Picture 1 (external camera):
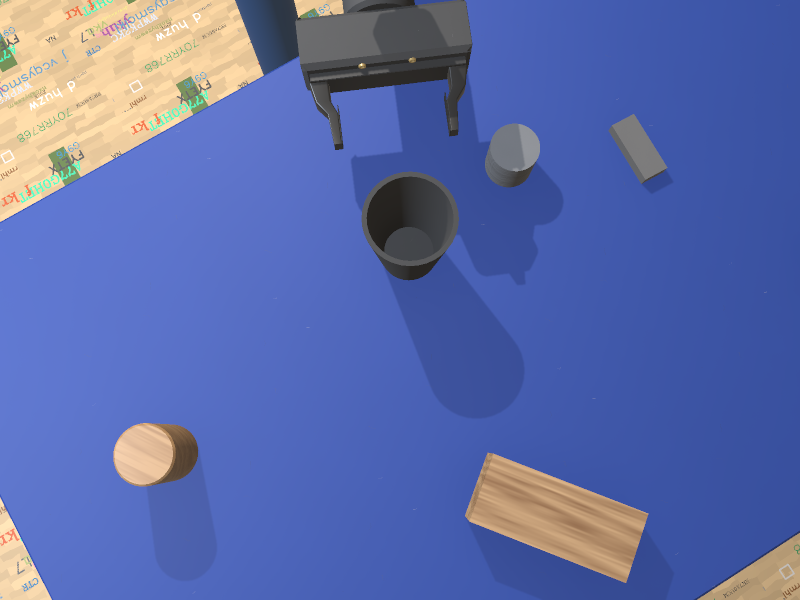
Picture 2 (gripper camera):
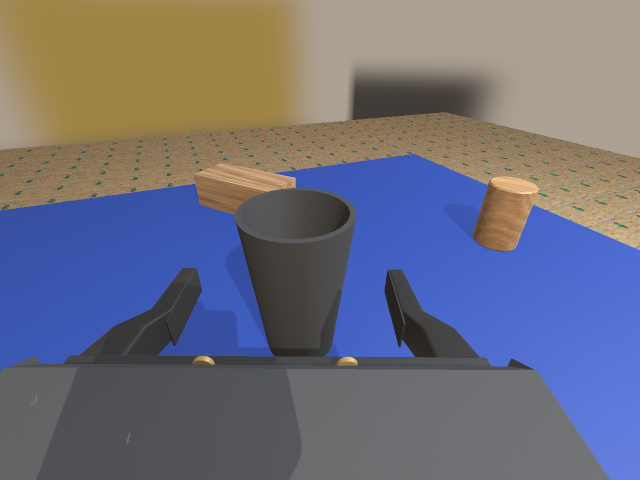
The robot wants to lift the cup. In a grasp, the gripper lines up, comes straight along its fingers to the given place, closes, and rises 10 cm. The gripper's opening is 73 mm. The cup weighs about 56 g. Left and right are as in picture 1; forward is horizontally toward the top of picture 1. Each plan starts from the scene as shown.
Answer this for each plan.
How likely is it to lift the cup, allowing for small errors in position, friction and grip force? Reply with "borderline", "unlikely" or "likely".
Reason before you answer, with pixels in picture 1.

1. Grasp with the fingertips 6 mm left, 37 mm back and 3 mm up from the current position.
Open fingertips: (333, 198) and (442, 184)
Their height above the table: 101 mm
Way in: a finger hits the cup at (442, 185).
Answer: unlikely

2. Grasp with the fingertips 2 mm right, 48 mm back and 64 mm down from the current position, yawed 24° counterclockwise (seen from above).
Open fingertips: (356, 256) and (440, 208)
Their height above the table: 34 mm
Way in: clear.
The fingers overlap it by 16 mm from their tips.
Width at the pads: 47 mm
Once gripped, the pads press on it about 20° from head-on.
Weight: about 56 g
Center of mass: (409, 236)
The pads can hold that.
Answer: likely
